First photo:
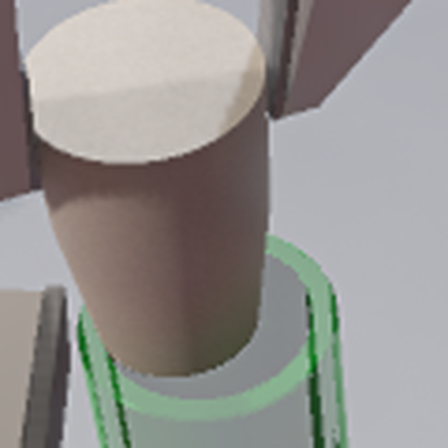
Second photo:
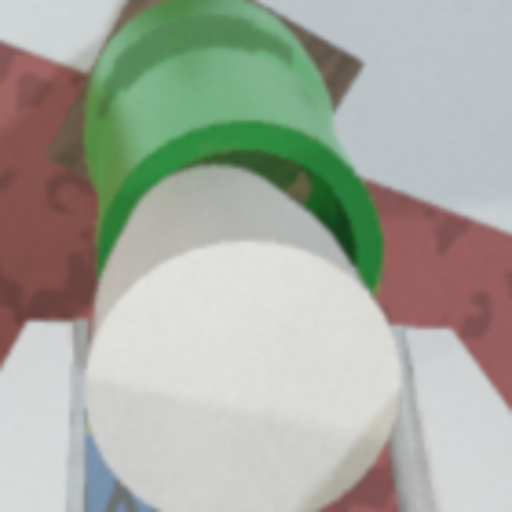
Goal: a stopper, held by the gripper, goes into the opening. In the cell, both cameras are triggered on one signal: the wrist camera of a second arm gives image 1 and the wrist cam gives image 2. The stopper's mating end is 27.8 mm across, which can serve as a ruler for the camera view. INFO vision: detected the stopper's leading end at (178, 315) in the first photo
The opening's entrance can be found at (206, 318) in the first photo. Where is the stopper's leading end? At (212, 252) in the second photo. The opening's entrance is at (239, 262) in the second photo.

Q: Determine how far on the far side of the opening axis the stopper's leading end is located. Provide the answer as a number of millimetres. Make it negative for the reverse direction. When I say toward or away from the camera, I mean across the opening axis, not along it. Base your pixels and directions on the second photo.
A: -2
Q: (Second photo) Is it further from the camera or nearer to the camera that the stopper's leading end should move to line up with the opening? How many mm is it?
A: 2 mm further
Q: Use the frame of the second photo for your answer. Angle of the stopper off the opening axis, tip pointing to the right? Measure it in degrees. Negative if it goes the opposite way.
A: 0
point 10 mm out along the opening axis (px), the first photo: (199, 266)
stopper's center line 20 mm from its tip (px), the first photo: (161, 208)
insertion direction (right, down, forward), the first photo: [0.09, 0.66, 0.74]
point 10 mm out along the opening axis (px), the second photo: (247, 290)
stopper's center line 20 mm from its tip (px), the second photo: (224, 310)
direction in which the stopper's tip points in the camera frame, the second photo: [0.02, -0.37, 0.93]
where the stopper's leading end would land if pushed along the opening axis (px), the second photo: (211, 251)
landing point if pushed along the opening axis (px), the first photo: (178, 318)
